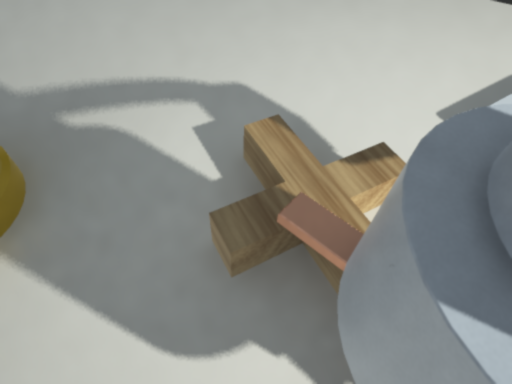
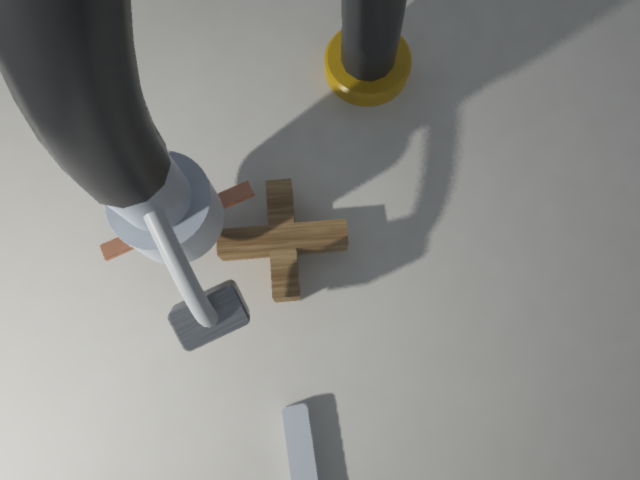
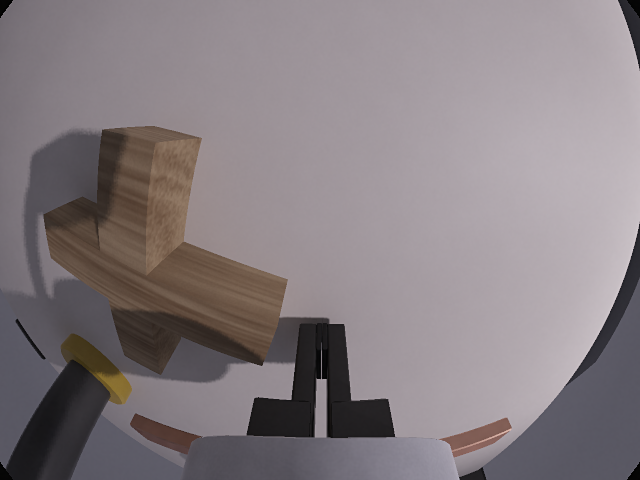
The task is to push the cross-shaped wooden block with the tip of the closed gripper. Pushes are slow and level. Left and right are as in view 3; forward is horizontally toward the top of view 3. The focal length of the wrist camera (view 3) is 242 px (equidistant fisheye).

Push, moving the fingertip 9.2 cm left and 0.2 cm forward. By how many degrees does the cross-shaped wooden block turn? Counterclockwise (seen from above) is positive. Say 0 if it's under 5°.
-47
